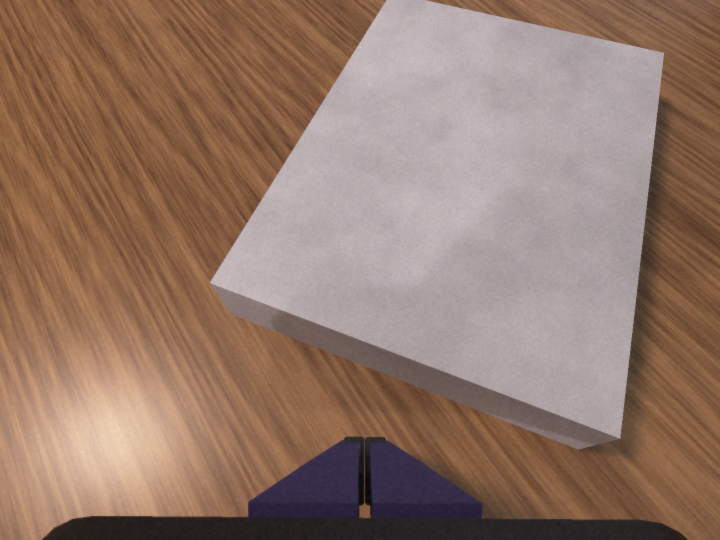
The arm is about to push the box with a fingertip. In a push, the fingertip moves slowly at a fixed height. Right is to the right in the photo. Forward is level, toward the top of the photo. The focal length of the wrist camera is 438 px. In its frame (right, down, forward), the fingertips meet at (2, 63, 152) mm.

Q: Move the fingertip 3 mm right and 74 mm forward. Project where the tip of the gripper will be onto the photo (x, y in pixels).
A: (370, 264)

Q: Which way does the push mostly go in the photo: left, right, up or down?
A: up

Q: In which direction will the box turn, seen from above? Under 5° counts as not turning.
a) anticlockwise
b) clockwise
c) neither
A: b
